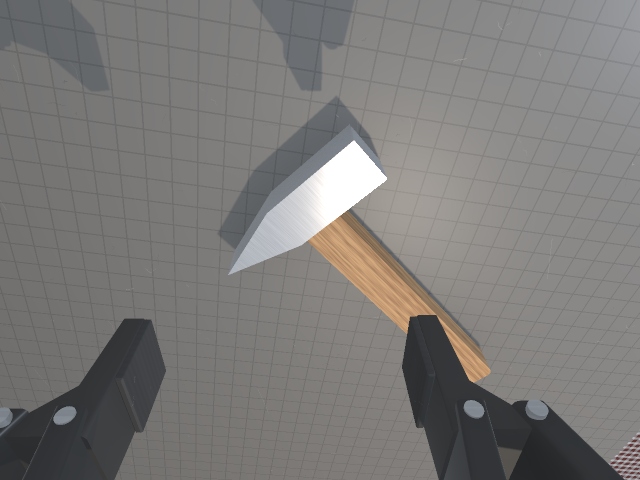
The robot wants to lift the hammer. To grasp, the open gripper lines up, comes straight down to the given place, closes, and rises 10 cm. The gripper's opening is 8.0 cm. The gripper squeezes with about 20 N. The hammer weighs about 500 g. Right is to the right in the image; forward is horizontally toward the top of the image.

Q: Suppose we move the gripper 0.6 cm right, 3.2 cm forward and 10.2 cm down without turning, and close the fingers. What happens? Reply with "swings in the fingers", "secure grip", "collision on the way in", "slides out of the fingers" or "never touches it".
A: slides out of the fingers

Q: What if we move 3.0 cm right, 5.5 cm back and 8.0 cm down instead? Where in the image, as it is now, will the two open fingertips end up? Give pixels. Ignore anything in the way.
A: (277, 308) and (418, 307)

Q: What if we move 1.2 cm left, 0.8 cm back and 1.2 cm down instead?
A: (141, 335) and (363, 333)
